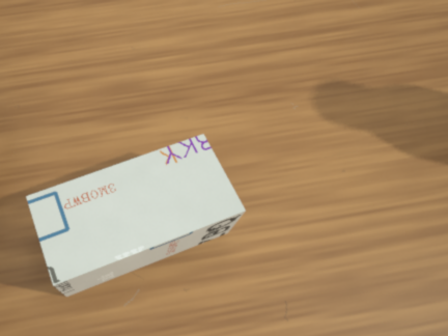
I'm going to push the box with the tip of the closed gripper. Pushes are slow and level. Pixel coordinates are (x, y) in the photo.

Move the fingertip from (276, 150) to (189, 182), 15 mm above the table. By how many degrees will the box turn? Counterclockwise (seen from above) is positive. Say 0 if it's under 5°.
0
